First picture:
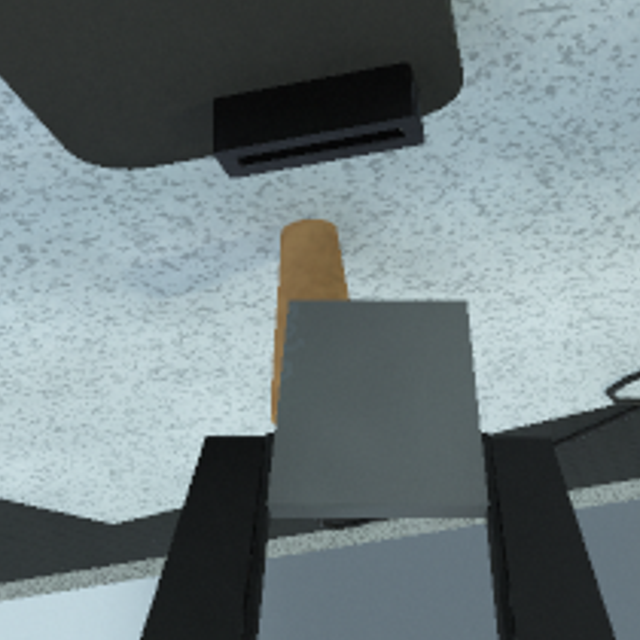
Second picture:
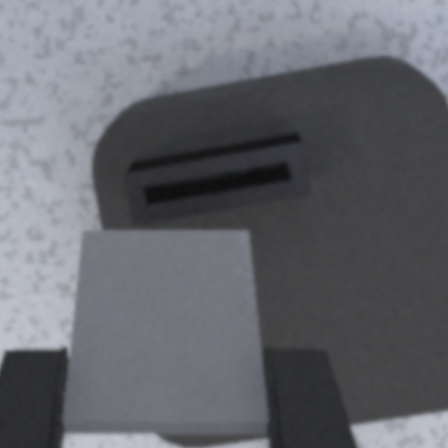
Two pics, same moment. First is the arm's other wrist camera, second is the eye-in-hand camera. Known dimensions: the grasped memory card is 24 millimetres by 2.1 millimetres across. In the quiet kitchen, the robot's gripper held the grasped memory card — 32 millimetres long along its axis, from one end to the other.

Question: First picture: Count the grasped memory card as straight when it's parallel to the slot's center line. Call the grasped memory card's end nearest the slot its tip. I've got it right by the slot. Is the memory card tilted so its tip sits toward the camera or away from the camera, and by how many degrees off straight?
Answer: Tip away from the camera, 27°
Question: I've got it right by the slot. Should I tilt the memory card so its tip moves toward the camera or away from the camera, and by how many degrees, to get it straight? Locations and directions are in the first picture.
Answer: Tip toward the camera, 27°
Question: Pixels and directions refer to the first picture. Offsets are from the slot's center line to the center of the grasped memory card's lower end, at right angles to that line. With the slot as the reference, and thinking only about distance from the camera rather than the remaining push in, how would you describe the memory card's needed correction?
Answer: Further from the camera
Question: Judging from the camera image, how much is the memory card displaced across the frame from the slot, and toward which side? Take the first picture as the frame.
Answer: 6 mm toward the right
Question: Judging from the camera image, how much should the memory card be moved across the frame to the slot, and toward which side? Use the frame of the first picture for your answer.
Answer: 6 mm toward the left
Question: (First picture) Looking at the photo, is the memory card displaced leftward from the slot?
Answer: No
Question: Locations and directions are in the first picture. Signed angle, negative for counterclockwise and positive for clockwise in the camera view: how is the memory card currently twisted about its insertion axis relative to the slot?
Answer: 12°
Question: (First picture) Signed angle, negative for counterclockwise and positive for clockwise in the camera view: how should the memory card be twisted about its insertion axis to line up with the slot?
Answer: -12°
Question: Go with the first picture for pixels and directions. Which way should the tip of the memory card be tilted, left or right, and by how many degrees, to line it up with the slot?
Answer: Left, 4 degrees
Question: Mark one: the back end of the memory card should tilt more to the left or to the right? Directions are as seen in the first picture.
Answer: right
